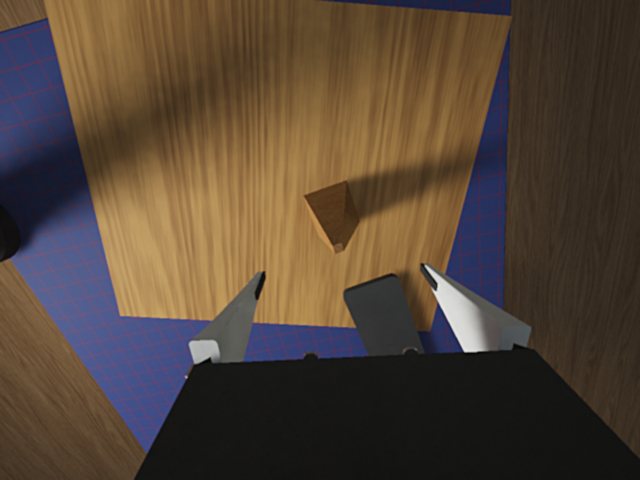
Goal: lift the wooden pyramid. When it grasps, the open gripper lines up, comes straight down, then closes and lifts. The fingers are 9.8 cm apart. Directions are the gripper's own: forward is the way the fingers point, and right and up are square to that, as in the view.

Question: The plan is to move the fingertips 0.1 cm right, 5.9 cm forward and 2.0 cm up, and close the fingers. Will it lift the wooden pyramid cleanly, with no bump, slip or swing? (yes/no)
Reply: no
